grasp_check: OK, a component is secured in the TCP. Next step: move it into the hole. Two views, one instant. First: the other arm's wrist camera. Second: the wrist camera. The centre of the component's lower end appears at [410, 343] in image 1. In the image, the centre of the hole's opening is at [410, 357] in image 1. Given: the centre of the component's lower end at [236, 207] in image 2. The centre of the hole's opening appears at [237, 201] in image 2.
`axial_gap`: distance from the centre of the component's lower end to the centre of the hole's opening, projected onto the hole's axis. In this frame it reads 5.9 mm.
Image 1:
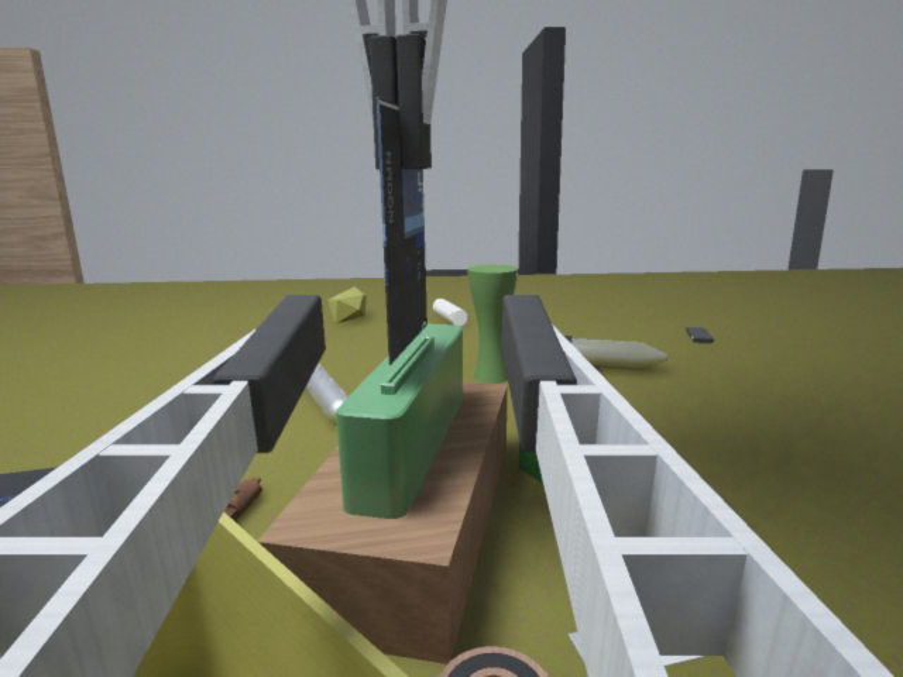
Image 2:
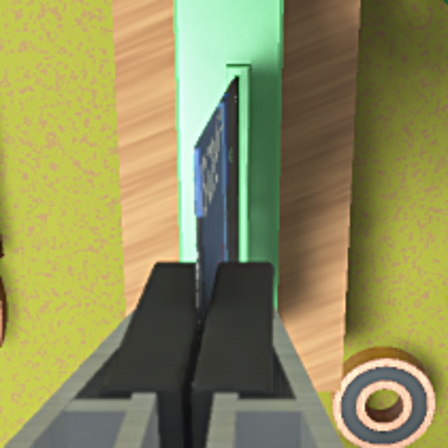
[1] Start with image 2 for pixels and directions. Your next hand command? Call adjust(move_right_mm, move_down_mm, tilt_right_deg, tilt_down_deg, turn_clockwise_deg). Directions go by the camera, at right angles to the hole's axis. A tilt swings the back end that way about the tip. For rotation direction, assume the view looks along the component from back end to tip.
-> adjust(-0.1, 0.1, 0, 1, 1)
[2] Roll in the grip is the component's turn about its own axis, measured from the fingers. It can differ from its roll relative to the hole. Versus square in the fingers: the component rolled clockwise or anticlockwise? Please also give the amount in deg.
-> 0°
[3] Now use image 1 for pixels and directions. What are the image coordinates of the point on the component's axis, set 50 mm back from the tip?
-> [405, 211]
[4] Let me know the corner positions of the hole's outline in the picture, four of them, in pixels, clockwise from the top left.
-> [425, 338], [428, 338], [391, 381], [388, 381]
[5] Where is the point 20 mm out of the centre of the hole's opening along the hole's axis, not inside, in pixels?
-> [408, 307]
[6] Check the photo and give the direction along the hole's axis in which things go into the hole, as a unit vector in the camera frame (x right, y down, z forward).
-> [0.01, 0.96, 0.28]
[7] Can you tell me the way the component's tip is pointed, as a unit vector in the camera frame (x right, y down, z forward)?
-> [0.02, 0.96, 0.27]
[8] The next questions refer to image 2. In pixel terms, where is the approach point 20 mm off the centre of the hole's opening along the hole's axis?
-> [233, 225]
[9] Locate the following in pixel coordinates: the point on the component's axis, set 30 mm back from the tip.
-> [228, 245]
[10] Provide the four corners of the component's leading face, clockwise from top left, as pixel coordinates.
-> [232, 85], [236, 85], [240, 319], [236, 319]
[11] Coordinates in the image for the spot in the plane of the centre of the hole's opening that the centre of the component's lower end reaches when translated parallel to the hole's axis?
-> [237, 201]
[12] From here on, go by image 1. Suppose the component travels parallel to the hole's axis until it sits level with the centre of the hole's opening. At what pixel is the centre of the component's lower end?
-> [410, 357]
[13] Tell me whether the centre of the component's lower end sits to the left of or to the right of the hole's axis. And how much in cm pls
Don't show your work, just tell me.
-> 0.0 cm
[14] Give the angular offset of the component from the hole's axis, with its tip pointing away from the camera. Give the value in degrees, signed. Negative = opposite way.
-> -1
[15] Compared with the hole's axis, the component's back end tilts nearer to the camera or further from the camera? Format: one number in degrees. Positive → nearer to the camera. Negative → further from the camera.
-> -1
